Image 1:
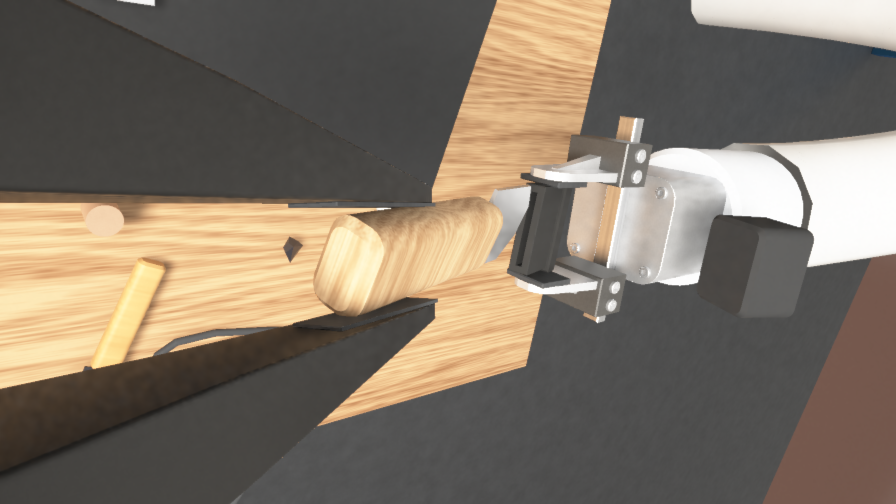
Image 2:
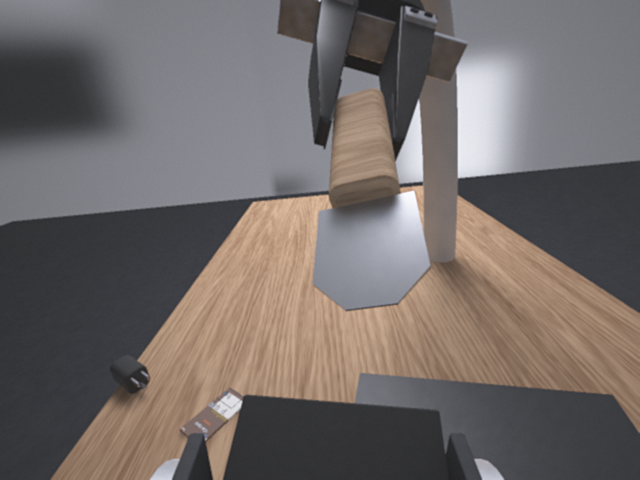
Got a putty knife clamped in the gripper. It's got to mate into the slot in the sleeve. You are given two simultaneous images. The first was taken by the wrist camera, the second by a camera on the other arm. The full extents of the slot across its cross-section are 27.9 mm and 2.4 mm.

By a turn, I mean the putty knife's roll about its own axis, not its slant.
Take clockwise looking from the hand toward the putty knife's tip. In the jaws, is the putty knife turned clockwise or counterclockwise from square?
Clockwise
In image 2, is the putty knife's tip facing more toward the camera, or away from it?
Toward
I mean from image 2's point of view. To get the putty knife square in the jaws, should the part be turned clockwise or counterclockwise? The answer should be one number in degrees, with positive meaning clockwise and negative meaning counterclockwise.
30
